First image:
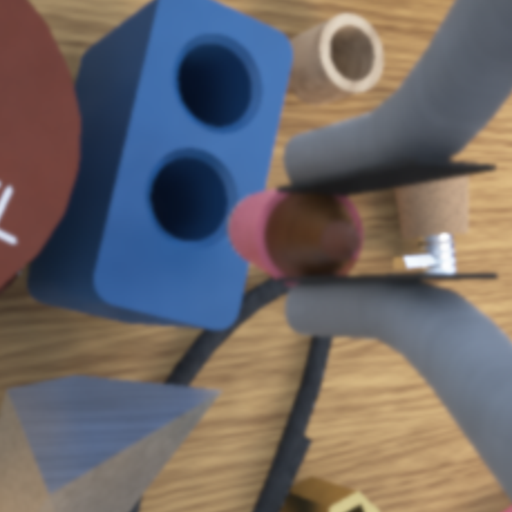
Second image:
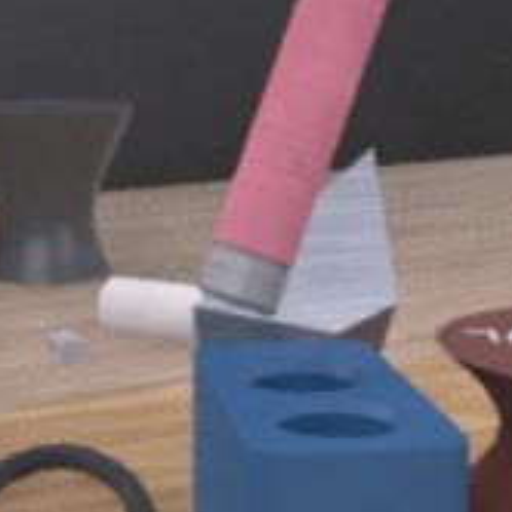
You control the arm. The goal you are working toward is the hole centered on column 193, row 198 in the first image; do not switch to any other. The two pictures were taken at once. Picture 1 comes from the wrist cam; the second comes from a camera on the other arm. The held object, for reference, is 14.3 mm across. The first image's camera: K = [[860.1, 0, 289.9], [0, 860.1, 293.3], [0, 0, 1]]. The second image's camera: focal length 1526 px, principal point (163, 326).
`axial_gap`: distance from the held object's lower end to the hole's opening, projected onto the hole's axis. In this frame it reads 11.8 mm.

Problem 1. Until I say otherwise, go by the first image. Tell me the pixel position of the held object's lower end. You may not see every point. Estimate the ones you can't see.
(261, 228)

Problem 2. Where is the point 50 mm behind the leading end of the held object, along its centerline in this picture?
(296, 234)

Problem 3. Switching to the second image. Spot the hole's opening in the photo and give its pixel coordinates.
(302, 376)

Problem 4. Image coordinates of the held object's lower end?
(234, 304)

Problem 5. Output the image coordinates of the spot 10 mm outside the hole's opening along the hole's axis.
(303, 318)

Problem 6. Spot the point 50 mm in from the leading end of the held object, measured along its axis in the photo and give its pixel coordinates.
(333, 27)

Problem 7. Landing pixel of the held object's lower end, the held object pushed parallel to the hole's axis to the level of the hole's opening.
(234, 372)

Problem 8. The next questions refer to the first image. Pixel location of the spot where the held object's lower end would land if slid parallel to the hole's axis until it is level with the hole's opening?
(234, 232)

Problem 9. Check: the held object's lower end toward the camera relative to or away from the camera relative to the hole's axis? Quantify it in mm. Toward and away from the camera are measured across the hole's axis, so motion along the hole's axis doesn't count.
away, 8 mm

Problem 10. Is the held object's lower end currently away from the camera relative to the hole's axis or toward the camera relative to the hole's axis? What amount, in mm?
away, 8 mm

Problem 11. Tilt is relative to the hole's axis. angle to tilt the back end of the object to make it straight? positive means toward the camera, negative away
-24°

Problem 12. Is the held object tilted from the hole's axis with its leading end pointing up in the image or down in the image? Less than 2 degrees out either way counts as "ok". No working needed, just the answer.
ok

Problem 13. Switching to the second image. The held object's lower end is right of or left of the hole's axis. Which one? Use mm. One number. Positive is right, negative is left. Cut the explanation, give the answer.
-12

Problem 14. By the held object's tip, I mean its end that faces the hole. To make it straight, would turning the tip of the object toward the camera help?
No

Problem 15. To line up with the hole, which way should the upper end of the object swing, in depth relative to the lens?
Toward the lens
